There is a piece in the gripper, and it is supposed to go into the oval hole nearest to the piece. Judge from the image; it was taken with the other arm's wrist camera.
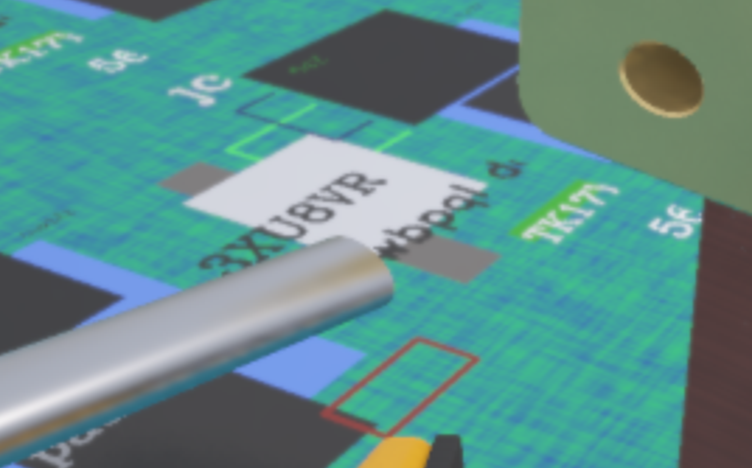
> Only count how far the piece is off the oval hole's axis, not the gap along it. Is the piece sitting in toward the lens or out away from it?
out
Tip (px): (358, 271)
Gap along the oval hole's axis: 44.9 mm
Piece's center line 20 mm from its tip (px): (166, 345)
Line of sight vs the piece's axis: 51°
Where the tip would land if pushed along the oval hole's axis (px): (658, 124)
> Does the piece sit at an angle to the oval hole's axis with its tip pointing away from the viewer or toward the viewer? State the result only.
Away
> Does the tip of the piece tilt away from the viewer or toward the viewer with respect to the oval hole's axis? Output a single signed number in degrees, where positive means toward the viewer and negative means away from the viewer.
-3
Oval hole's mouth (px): (660, 79)
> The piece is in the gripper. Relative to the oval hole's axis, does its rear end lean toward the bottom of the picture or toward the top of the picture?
Up
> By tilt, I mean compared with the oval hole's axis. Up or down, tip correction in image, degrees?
Up 4°
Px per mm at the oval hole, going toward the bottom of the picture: 9.2
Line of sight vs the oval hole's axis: 40°
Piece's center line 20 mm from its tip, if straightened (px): (168, 364)
